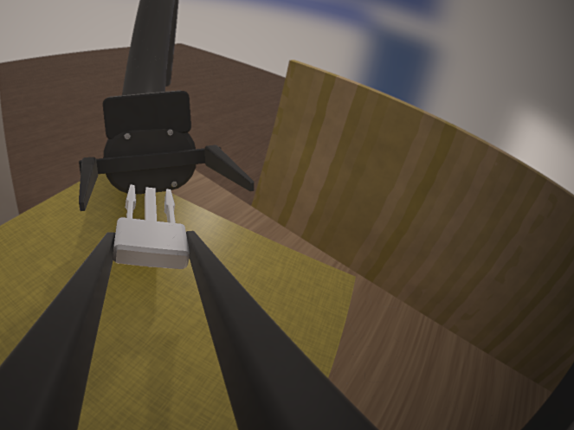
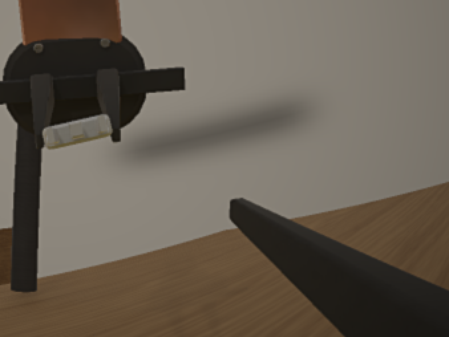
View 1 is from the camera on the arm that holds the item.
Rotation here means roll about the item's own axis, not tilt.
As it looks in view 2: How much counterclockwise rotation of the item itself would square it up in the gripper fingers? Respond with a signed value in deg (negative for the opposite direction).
-9
